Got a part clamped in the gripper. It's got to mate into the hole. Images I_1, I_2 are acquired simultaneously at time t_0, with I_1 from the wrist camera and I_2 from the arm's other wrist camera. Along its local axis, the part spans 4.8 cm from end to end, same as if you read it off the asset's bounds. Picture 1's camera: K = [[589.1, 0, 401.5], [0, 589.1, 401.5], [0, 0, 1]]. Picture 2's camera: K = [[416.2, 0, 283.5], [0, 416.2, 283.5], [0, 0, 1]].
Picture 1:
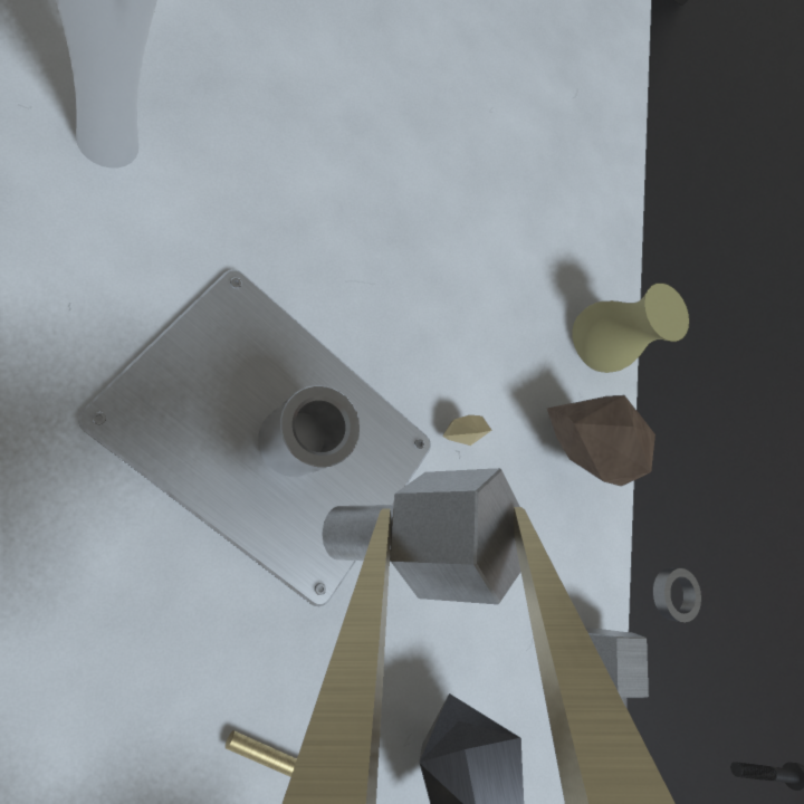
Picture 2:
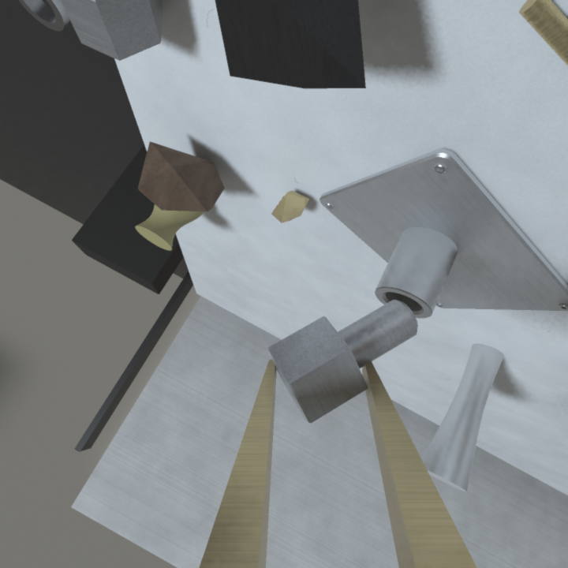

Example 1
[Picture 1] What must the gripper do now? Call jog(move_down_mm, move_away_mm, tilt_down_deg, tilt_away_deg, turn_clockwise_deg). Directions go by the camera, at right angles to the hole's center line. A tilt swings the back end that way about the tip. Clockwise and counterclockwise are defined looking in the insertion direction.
jog(-30.6, 10.7, -11, -31, 0)

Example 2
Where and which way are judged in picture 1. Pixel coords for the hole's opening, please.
x=321, y=425

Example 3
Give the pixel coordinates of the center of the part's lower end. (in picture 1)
x=334, y=532

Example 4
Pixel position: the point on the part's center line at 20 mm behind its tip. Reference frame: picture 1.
x=397, y=533

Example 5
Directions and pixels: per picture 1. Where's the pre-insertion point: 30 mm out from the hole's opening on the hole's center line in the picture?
x=356, y=406

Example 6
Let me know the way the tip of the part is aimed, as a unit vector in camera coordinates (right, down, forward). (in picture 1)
[-0.85, 0.11, 0.52]

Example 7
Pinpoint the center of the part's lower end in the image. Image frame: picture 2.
x=407, y=315

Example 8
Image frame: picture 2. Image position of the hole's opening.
x=402, y=303

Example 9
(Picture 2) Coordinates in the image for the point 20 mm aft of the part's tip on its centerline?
x=359, y=343

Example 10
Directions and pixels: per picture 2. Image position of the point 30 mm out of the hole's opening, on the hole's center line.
x=374, y=365

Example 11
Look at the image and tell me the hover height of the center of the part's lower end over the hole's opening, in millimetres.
16.2

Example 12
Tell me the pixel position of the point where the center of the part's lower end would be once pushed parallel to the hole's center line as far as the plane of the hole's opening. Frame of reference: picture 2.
x=424, y=276

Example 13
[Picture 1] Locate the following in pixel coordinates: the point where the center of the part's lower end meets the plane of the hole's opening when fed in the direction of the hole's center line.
x=316, y=533
